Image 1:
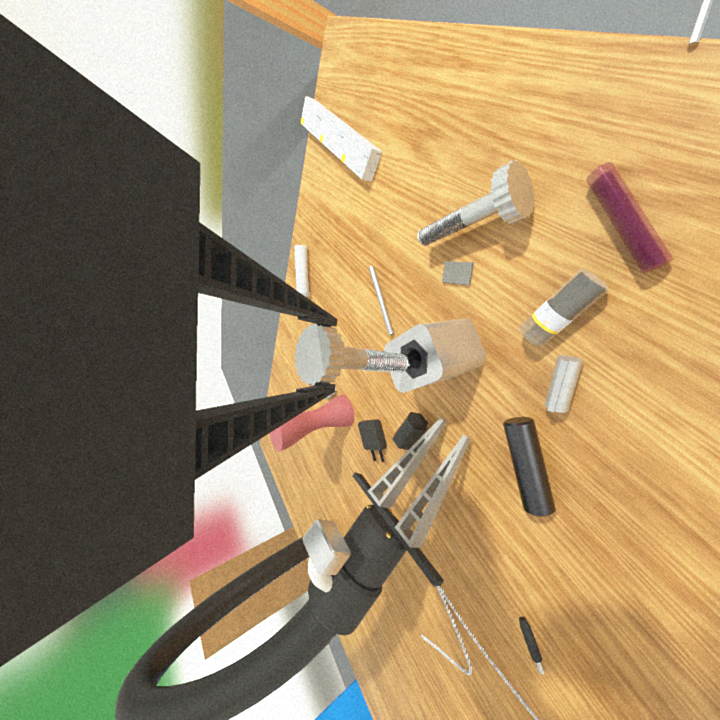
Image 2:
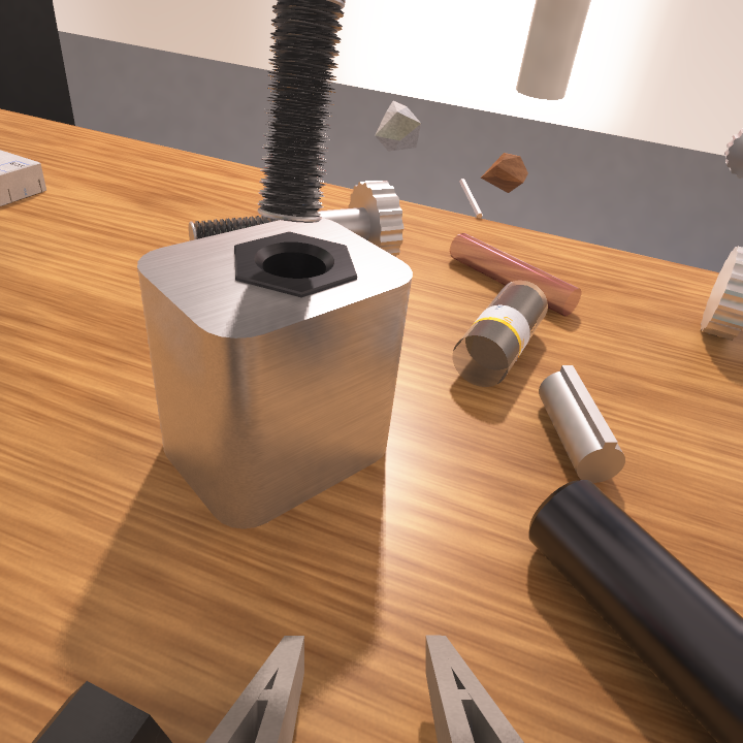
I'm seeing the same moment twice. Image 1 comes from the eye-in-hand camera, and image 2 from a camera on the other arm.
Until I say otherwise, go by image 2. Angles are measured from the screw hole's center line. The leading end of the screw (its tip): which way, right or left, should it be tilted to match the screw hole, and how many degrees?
Right, 4°
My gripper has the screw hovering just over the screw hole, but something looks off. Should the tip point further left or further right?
Further right.
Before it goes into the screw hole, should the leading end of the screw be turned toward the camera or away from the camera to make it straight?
away
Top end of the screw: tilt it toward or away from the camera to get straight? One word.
toward
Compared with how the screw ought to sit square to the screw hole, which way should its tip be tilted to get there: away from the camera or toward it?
Away from the camera
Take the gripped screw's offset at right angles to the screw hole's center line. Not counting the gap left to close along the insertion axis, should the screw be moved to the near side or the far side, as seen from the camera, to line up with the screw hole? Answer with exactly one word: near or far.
far
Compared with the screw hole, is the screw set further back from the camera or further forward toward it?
Further forward
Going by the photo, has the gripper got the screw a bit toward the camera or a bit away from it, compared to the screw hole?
A bit toward the camera, 1.6 mm.
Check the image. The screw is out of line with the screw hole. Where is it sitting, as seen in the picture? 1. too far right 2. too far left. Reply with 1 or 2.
2
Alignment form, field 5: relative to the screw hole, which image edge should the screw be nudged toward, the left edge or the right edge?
Right edge
